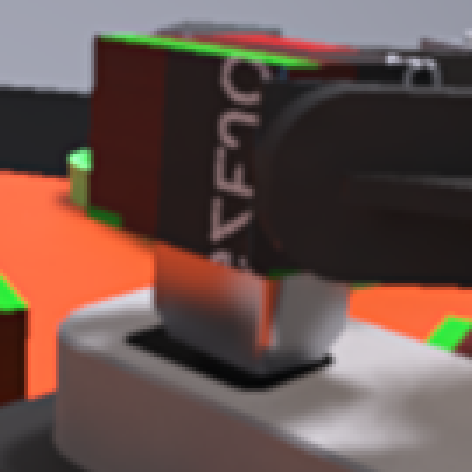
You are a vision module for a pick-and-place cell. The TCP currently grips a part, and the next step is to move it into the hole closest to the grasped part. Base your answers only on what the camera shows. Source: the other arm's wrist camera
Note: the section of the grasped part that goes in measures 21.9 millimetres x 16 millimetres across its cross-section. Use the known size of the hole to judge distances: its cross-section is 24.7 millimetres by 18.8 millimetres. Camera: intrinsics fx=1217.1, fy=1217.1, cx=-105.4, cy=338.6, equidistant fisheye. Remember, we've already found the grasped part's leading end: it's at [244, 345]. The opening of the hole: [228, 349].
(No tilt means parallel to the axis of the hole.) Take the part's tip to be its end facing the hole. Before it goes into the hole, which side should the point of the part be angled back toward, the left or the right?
It should be angled back toward the right.
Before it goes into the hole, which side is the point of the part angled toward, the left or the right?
It's angled toward the left.
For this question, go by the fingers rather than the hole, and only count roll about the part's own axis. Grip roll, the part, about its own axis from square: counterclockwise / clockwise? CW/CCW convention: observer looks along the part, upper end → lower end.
Counterclockwise
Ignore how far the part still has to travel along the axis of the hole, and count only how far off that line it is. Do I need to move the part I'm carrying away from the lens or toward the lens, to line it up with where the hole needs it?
I need to move it away from the lens.
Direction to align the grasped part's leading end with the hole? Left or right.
Left
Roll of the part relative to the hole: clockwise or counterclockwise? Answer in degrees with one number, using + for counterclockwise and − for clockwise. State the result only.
-4
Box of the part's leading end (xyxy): [162, 319, 328, 375]
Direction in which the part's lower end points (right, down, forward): [-0.01, 0.95, 0.32]
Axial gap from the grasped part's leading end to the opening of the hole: 2 mm
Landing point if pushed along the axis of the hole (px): [243, 360]
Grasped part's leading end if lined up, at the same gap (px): [229, 334]
